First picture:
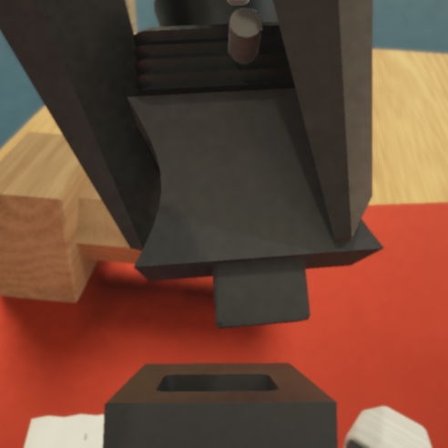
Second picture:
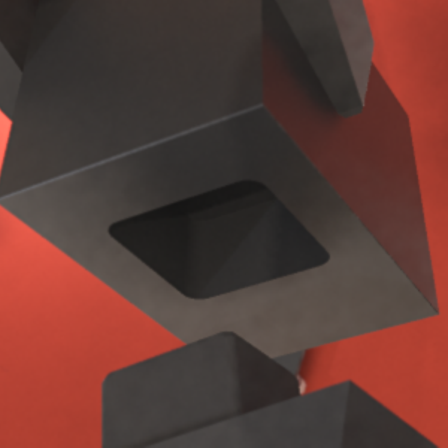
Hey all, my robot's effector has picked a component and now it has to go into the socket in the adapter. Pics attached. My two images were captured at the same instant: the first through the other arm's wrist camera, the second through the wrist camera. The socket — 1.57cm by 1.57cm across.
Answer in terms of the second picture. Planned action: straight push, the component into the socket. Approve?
Not yet. Tilt the component's back end 6° to the left, pivoting on its leading end. Shift the component 1.4 mm to the right and 10.8 mm nearer to the camera. Then push it straight in.
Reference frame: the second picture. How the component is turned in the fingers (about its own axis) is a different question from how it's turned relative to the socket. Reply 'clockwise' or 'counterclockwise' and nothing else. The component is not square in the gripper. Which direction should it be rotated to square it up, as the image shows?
clockwise
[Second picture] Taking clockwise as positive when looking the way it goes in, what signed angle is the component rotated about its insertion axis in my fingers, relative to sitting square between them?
-31°
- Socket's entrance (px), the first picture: [217, 381]
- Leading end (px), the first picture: [260, 324]
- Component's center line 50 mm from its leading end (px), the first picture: [235, 36]
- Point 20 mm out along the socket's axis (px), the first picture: [219, 238]
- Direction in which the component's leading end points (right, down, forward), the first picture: [0.08, 0.97, -0.23]
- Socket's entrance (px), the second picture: [221, 244]
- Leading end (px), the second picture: [202, 375]
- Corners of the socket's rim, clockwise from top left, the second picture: [99, 227], [256, 175], [336, 261], [192, 302]
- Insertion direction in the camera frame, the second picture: [-0.03, -0.72, 0.69]
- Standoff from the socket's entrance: 7.4 mm
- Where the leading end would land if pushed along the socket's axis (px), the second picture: [205, 303]
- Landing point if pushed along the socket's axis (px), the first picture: [260, 373]
